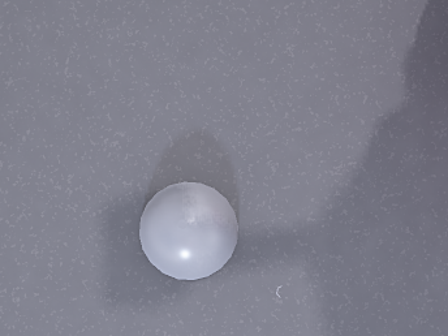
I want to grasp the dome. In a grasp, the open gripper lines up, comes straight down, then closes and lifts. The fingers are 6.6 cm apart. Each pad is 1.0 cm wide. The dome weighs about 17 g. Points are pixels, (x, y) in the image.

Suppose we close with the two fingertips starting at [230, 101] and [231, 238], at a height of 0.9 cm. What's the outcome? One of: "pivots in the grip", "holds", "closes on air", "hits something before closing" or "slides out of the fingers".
hits something before closing
